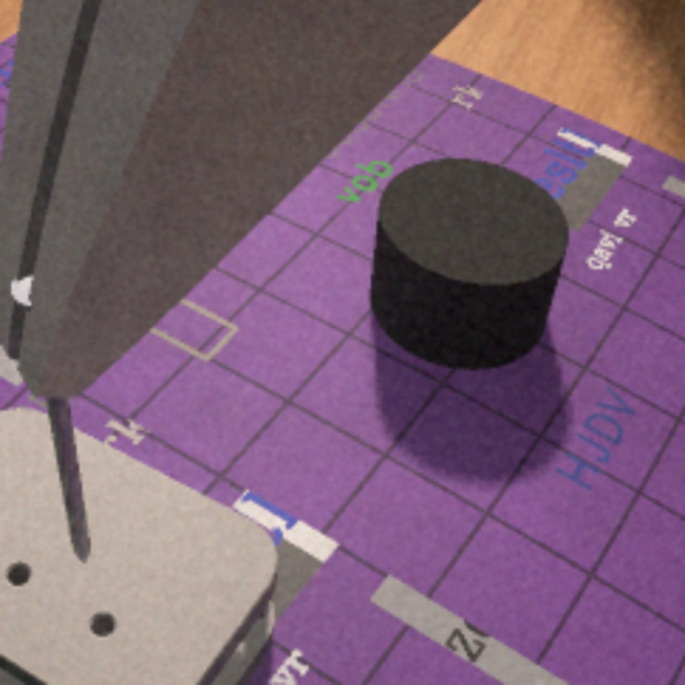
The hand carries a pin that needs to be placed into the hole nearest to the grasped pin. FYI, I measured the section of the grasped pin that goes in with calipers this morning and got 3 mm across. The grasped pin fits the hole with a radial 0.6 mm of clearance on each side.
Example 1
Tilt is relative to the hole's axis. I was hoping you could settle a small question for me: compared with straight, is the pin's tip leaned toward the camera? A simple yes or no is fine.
No

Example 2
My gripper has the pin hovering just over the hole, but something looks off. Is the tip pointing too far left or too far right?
Too far left.

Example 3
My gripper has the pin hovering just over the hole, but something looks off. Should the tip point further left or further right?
Further right.
